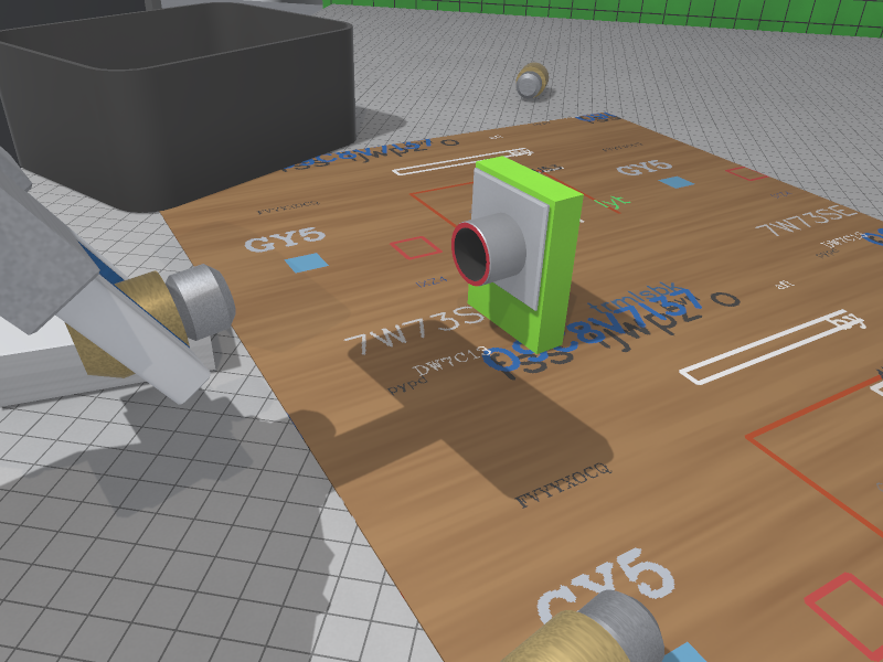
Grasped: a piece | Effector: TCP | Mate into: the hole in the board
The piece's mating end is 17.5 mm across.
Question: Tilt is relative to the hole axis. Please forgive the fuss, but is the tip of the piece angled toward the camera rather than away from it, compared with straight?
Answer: Yes
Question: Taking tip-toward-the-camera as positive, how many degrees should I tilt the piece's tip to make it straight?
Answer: -4 degrees
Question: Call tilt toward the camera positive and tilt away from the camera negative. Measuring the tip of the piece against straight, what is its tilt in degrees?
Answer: +4°
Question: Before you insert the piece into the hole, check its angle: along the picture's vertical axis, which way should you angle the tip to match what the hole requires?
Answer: Down
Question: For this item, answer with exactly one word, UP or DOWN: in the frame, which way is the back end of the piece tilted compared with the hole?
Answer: DOWN
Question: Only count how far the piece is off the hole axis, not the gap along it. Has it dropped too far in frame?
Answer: No
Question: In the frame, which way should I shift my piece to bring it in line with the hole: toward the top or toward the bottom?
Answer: bottom
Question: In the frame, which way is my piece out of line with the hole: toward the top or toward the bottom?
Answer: top
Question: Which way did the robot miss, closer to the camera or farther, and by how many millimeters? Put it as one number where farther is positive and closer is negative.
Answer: -15.0 mm
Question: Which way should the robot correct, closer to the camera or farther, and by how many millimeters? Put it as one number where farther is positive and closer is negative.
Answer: +15.0 mm
